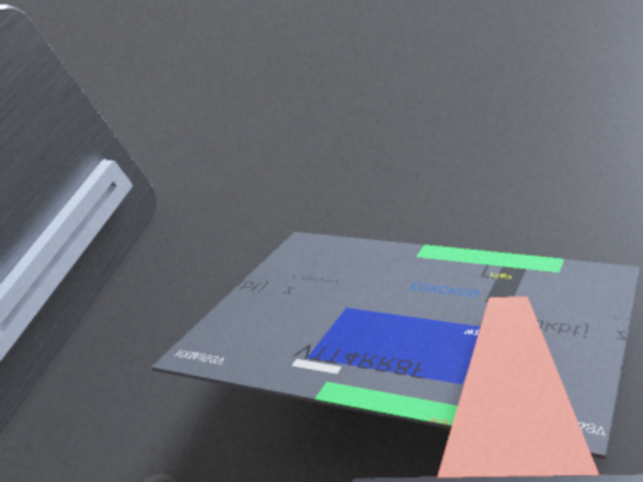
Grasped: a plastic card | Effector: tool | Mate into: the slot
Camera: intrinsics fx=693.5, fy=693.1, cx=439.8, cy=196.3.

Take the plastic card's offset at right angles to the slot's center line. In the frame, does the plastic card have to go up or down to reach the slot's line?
It has to go up in the frame.
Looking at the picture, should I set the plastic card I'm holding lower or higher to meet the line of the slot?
higher
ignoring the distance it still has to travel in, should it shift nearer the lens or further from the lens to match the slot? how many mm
nearer the lens, 2.8 mm
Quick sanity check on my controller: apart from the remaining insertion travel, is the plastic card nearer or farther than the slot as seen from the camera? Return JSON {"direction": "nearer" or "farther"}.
{"direction": "farther"}
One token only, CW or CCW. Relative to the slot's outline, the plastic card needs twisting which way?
CCW
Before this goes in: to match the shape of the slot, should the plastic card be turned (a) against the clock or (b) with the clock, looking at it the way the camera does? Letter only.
a
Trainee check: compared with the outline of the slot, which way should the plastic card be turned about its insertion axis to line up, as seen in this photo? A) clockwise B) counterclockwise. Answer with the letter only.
B
